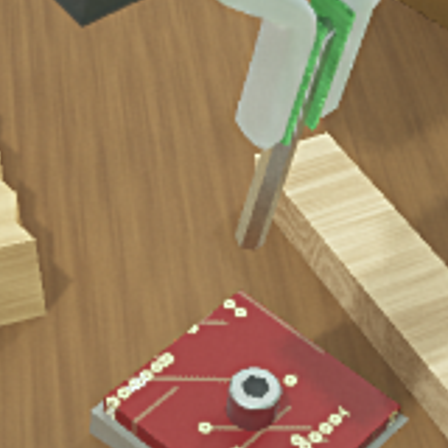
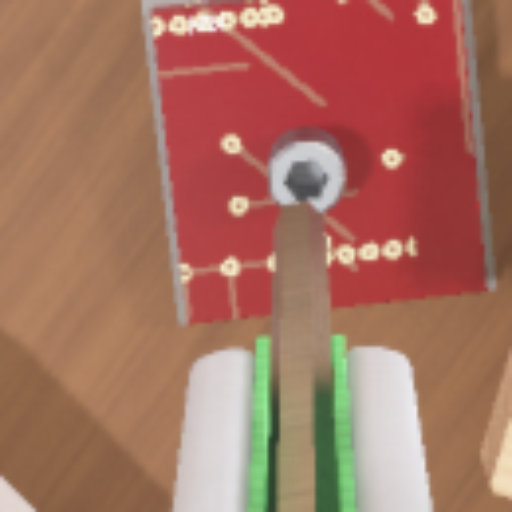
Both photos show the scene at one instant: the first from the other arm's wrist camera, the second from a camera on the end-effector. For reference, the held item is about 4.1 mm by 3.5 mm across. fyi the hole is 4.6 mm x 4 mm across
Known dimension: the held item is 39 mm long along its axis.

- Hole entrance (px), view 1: (255, 386)
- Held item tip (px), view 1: (249, 240)
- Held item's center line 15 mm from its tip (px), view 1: (273, 167)
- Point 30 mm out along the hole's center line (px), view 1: (281, 247)
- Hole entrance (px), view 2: (306, 180)
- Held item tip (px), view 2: (299, 221)
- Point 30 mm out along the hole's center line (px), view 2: (309, 294)
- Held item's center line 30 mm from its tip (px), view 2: (302, 454)
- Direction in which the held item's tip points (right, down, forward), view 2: [-0.04, -0.24, 0.97]
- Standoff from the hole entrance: 27.6 mm
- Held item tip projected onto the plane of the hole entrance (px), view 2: (298, 130)
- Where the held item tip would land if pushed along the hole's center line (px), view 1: (229, 368)
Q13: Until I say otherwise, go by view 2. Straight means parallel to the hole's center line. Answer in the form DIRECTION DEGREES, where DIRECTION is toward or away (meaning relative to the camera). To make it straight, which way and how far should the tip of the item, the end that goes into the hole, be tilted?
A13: away 7.6
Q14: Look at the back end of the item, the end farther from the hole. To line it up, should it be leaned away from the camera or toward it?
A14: Toward it
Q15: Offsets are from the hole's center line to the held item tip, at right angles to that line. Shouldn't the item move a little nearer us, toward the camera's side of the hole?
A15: No
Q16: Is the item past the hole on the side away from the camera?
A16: No
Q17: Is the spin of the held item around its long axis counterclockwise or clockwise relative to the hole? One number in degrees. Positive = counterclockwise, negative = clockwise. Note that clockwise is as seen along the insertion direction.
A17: 5.4
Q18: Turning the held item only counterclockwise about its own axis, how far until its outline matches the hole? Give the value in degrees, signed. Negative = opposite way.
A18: -5.4
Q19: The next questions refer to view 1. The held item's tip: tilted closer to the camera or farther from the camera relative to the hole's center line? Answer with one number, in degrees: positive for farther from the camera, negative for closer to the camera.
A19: 4.7
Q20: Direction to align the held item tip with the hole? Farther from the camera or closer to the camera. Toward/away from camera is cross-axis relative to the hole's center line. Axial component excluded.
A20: Closer
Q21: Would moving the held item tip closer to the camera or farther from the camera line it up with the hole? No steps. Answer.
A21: Closer
